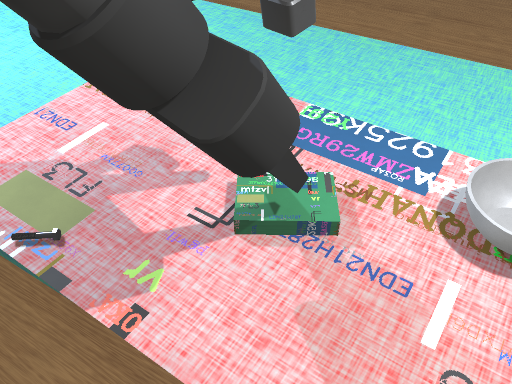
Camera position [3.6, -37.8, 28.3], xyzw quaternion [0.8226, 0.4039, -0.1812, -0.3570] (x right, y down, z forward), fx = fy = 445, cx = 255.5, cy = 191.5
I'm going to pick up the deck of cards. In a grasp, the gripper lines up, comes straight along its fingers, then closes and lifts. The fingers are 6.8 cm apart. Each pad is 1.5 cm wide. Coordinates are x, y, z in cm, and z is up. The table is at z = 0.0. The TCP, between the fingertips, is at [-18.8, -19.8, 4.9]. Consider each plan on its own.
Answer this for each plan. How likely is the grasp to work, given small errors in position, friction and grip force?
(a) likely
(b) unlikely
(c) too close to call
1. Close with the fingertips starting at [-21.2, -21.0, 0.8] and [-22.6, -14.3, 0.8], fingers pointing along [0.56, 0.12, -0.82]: b
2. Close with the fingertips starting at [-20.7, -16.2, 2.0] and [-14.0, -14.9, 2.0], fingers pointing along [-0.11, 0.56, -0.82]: b
